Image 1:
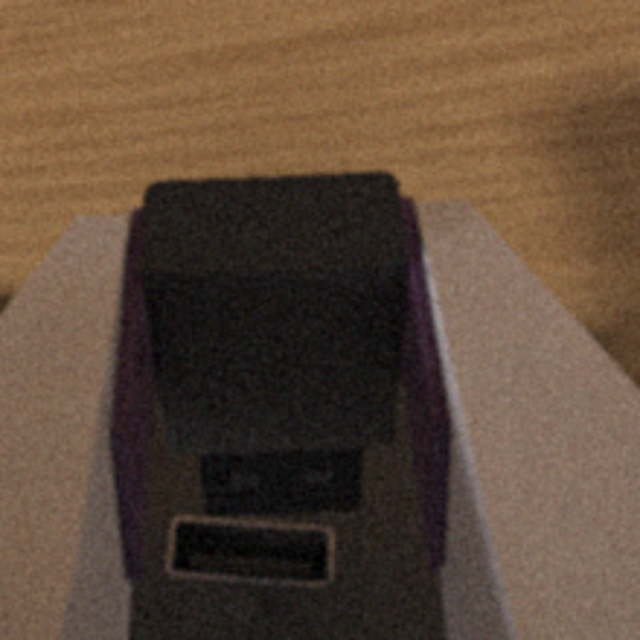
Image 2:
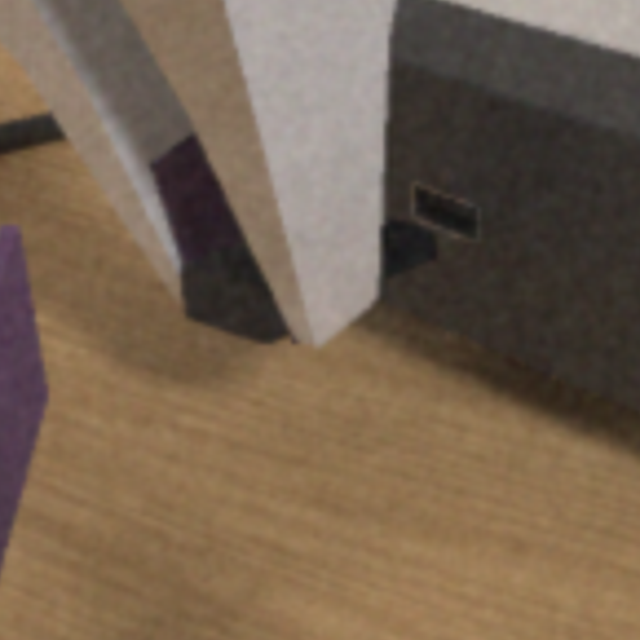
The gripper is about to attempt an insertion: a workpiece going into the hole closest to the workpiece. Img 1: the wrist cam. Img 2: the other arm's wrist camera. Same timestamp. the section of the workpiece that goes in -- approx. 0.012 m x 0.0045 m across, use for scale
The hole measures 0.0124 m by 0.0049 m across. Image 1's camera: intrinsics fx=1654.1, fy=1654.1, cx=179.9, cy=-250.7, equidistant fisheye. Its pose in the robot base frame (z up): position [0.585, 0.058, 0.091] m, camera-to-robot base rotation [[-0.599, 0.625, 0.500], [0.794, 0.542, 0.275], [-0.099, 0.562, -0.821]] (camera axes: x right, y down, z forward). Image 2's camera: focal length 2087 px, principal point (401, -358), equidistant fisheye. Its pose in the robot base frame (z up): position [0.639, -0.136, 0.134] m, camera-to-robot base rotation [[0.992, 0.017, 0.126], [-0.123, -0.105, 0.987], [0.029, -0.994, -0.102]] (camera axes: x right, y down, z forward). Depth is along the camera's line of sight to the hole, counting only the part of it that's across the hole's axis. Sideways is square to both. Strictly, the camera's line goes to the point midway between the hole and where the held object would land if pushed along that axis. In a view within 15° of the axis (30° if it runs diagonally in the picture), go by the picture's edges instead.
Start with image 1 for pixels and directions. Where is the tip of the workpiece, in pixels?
(282, 491)
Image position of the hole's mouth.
(251, 551)
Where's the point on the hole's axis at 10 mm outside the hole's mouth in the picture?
(256, 490)
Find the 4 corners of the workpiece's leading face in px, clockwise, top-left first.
(204, 469), (358, 463), (361, 512), (204, 518)
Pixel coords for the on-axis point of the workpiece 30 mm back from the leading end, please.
(274, 255)
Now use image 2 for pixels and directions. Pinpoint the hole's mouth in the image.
(445, 212)
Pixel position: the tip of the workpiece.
(404, 235)
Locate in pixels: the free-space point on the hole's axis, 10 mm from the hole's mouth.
(392, 230)
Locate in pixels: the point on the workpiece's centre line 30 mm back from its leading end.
(244, 296)
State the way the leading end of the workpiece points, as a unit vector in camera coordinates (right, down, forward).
[0.67, -0.06, 0.74]
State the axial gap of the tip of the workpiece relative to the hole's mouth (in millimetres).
5.9 mm
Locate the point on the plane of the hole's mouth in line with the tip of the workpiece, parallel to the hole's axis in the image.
(434, 225)
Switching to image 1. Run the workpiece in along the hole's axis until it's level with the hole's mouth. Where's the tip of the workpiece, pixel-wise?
(278, 526)
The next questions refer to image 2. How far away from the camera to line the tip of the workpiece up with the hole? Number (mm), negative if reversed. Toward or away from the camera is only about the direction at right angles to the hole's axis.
-3.0
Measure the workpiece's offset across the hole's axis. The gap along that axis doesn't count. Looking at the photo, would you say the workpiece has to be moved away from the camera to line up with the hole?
No
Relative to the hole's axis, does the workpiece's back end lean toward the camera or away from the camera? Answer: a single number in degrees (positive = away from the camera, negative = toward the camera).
-3.2
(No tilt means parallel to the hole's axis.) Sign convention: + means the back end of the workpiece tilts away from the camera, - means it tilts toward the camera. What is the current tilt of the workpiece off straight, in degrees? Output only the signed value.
-3.2
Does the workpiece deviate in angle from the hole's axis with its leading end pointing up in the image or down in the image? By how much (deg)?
up, 2.2°
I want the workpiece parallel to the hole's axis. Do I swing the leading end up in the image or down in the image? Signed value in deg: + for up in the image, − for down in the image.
-2.2
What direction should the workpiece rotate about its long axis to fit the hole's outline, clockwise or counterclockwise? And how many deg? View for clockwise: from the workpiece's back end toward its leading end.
clockwise, 5.1°
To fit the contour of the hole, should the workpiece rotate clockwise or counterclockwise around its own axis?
clockwise
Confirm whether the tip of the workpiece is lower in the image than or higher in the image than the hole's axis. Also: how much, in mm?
lower, 1.2 mm
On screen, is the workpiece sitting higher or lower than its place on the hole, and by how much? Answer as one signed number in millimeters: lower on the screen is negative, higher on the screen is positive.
-1.2 mm
